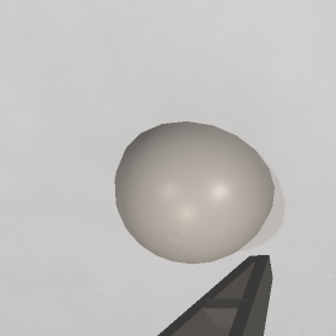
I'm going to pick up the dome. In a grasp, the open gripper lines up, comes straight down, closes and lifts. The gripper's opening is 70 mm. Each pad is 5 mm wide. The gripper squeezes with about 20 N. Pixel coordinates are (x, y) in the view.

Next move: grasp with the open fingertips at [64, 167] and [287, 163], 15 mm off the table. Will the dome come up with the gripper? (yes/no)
no
